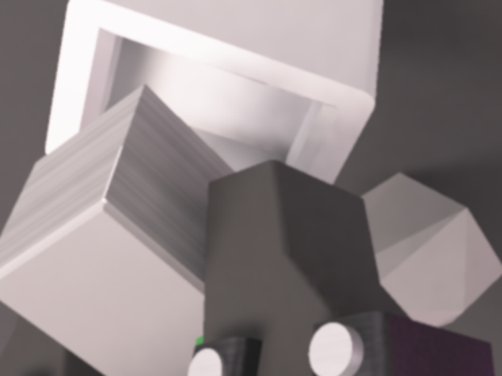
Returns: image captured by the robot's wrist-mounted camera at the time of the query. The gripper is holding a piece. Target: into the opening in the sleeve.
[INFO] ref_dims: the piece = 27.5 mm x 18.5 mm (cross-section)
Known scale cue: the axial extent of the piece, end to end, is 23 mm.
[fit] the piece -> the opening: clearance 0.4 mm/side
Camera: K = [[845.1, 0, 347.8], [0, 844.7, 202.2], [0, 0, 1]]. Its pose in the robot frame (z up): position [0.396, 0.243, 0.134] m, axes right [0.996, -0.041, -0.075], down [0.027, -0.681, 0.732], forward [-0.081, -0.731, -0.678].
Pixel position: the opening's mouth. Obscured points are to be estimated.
(202,129)
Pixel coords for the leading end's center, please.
(170,194)
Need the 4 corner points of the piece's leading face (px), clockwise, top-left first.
(45,160), (145,87), (288,226), (191,283)
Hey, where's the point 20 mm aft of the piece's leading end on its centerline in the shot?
(142,306)
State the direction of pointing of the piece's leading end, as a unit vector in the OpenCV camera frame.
[-0.01, -0.62, 0.79]
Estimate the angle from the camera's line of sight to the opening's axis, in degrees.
44°
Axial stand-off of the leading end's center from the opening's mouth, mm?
13.4 mm
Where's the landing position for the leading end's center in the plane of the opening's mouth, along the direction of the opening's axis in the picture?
(192,123)
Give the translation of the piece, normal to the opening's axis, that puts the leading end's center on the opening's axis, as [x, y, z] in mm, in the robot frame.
[1.3, -1.1, 0.0]
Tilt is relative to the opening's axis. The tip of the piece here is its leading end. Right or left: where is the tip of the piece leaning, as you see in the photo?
left
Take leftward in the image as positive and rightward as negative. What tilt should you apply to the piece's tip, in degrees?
-2°
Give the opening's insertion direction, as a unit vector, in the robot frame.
[0.00, 0.00, -1.00]
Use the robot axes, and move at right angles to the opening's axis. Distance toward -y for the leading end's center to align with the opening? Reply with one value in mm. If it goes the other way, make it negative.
+1.1
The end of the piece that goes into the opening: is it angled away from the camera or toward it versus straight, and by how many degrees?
Away from the camera, 10°
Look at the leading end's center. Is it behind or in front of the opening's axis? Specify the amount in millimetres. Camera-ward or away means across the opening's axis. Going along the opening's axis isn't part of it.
in front, 0.5 mm
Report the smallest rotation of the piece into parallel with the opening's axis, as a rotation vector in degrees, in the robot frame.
[9, -5, 0]
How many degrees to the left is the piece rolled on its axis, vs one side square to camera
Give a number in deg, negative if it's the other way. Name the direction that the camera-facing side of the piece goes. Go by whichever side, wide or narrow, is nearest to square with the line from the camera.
-35
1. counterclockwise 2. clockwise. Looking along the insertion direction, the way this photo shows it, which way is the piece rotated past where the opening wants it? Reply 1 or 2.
2
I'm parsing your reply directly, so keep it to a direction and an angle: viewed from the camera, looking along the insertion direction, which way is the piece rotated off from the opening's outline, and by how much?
clockwise 32°
